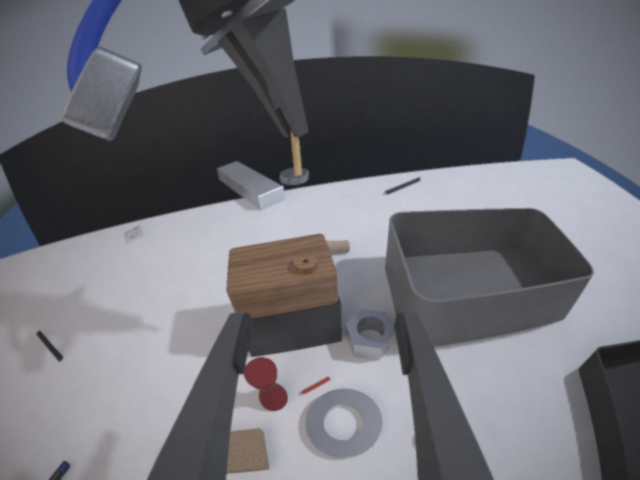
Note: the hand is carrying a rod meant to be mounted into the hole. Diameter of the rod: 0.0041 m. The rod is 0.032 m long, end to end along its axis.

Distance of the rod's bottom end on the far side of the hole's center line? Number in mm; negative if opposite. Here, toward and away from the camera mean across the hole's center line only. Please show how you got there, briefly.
Lower end at [298, 175], hole at [305, 260]
Gap along the axis ≈ 64.9 mm
Pushed straight in, it lands at [307, 258]
Its miss has a component of 2.2 px farther from the camera
Scale that way ≈ 0.9 px/mm
Offset = 2.2 / 0.9 = 2.4 mm
Answer: 2.4

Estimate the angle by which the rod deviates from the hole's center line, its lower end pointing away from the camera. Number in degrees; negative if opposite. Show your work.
If it were straight, the rod would be seen about 66° from end-on
It's seen about 79° from end-on
Its top leans 79 - 66 = 13° farther from the camera, so its lower end points closer to the camera
Answer: -13

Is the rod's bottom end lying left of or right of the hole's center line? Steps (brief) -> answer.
Lower end at [298, 175], hole at [305, 260]
Gap along the axis ≈ 64.9 mm
Pushed straight in, it lands at [307, 258]
Its miss has a component of 2.8 px right
Scale that way ≈ 1.39 px/mm
Offset = 2.8 / 1.39 = 2.0 mm
Answer: right

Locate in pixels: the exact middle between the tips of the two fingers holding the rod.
[296, 135]

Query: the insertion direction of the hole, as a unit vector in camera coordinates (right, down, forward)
[0.06, 0.80, 0.59]

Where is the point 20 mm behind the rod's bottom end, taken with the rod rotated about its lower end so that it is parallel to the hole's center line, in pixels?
[295, 143]

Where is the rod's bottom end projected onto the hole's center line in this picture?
[295, 177]
